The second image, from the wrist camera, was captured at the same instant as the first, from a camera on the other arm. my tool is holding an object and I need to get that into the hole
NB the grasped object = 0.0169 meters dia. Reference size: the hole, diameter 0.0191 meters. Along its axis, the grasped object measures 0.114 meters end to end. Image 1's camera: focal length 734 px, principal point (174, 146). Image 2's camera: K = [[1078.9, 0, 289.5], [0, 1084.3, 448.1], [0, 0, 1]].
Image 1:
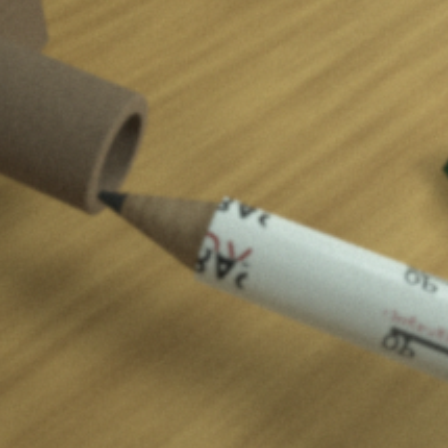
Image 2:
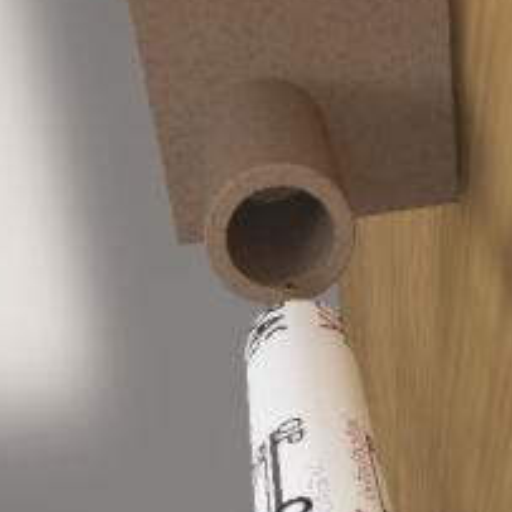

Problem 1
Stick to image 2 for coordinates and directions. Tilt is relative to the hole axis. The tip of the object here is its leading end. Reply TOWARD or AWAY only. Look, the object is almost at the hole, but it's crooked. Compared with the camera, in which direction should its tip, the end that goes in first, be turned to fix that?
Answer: TOWARD
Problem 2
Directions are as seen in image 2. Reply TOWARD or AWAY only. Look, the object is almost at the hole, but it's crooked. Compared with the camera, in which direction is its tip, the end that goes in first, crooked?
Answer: AWAY
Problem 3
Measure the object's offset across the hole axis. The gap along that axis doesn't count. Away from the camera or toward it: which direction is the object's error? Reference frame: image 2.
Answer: Away from the camera.
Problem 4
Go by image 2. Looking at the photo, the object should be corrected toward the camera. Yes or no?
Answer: Yes
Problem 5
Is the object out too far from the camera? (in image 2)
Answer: Yes
